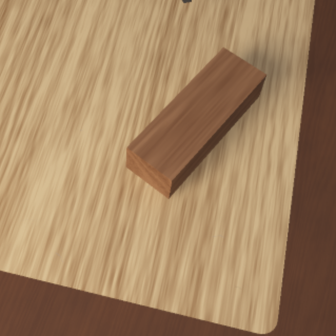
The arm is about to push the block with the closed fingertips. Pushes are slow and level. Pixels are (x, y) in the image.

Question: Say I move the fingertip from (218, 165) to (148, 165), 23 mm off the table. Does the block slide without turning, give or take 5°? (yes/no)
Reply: no
